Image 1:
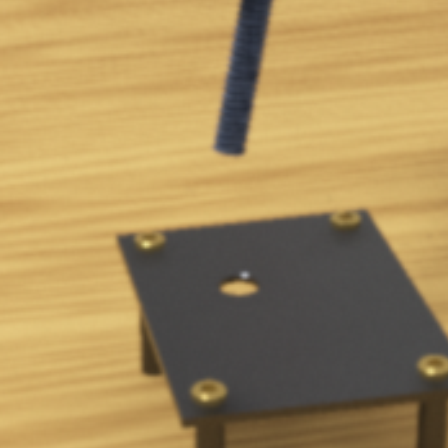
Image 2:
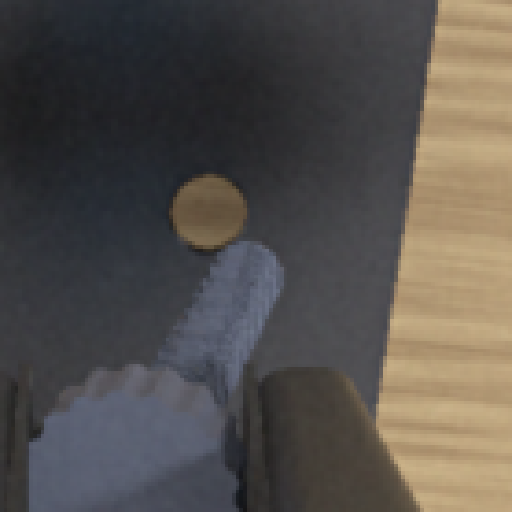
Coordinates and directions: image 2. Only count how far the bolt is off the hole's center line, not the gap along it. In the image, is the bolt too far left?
No

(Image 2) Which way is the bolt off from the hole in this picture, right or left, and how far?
Right, 2.1 mm

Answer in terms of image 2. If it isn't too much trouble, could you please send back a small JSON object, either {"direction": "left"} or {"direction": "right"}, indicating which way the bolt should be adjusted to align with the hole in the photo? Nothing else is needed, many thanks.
{"direction": "left"}

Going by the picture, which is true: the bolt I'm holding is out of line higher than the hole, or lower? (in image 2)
higher

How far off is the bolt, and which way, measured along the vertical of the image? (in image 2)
1.1 mm toward the top

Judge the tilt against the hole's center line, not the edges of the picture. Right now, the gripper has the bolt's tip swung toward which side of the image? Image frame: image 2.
Right

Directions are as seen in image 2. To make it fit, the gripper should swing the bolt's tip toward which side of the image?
Left

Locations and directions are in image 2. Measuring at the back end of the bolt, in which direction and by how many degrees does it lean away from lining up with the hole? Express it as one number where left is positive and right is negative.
+13°

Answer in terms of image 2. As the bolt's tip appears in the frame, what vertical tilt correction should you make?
Tip tilted down
